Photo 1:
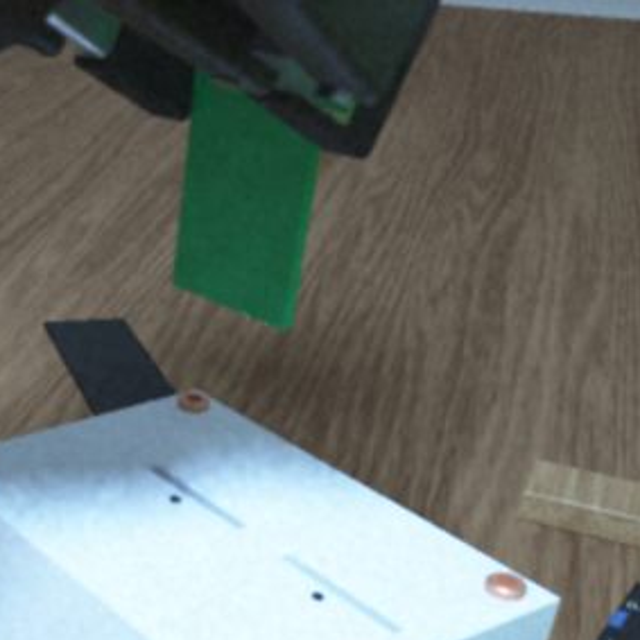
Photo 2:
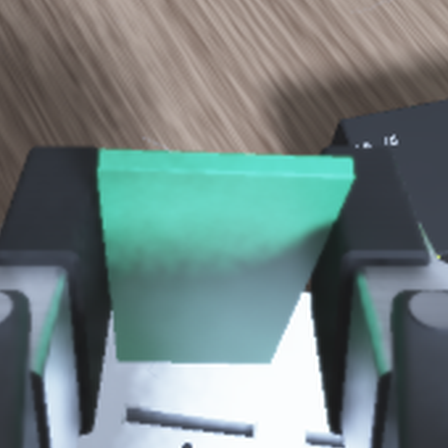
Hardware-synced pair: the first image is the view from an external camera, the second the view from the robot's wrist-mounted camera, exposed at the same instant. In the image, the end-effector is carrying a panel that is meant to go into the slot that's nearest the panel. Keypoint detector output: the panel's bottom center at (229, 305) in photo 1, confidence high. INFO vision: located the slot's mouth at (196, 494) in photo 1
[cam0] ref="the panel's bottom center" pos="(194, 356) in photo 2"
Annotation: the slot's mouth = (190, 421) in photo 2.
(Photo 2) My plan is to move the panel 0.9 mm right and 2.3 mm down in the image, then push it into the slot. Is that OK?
Not yet. Turn the panel 5.7° clockwise, as seen from its upper end. Then make that move, and slide it straight in.
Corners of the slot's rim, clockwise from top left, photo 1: (146, 466), (158, 462), (250, 523), (238, 527)
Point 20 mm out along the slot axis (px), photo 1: (212, 385)
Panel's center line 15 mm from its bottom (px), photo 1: (242, 212)
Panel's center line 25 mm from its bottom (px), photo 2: (203, 302)
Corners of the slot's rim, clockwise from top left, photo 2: (127, 406), (255, 422), (254, 437), (124, 421)
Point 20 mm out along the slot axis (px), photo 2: (195, 393)
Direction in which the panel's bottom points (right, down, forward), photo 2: [-0.06, 0.54, 0.84]
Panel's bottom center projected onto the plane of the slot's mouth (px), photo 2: (185, 408)
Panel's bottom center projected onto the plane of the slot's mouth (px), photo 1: (202, 488)
